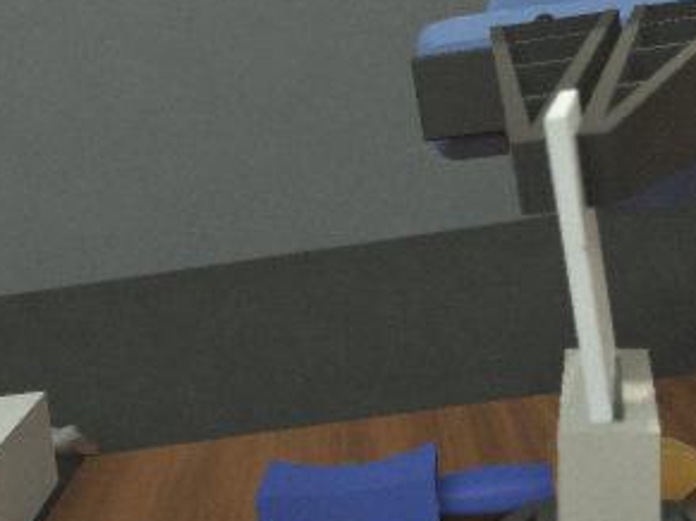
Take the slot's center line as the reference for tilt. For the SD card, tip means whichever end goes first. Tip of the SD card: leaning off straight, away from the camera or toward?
Away
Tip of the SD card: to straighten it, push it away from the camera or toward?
Toward
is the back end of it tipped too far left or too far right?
left
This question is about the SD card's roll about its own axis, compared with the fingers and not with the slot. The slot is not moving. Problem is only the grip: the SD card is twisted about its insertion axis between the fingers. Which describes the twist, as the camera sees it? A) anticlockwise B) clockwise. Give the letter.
A
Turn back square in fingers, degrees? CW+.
+4°
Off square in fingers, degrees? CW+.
-4°
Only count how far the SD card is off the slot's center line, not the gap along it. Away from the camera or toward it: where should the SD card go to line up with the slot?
Away from it
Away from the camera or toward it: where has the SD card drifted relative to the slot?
Toward it
